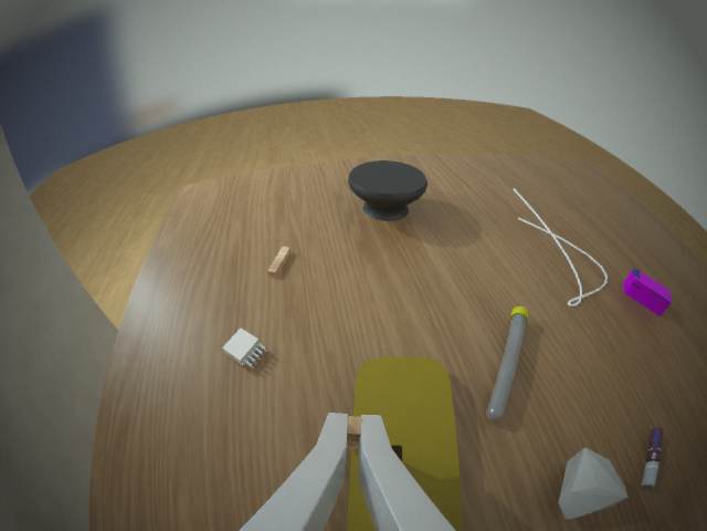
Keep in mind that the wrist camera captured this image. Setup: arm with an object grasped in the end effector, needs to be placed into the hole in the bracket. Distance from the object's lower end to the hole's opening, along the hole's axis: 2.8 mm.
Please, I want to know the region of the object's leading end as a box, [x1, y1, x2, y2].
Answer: [346, 434, 358, 449]

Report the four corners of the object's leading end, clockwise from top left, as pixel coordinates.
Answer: (347,434), (358,434), (357,449), (346,448)

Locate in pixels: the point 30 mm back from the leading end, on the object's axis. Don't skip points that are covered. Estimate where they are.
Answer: (354,425)

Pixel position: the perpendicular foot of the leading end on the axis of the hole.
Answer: (397,452)

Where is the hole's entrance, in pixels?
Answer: (396,453)

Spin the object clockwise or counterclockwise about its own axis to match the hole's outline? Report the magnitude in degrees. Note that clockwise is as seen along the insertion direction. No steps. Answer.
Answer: 0°

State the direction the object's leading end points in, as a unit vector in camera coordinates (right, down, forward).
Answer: [-0.03, 0.73, 0.68]

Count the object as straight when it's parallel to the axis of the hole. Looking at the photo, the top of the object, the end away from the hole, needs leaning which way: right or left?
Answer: left

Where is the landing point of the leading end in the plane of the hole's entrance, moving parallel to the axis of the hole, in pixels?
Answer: (352,442)

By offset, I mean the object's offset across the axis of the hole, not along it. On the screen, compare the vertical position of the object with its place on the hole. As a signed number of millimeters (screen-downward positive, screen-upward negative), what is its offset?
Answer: -6 mm

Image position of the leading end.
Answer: (352,441)
